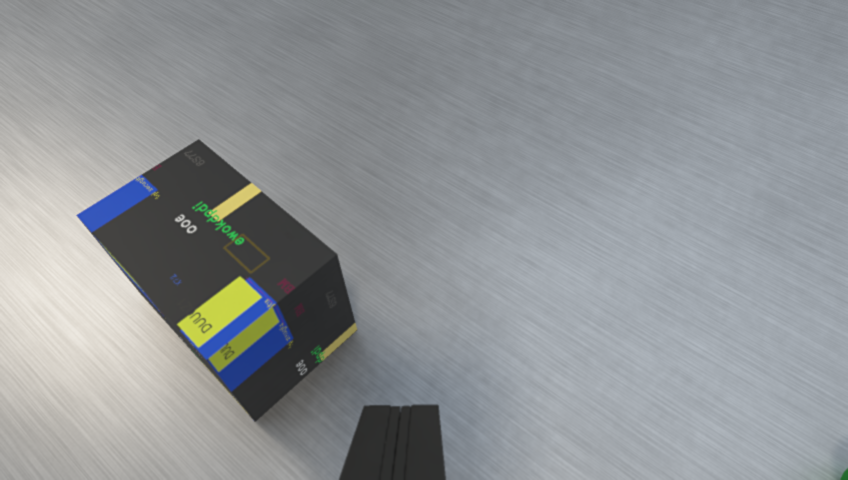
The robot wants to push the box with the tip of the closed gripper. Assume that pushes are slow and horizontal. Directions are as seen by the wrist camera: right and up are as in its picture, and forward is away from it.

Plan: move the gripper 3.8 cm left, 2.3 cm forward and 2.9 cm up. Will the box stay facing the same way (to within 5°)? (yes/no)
yes

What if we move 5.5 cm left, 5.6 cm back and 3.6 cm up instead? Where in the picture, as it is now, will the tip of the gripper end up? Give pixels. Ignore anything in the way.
(20, 323)

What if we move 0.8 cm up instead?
(402, 403)
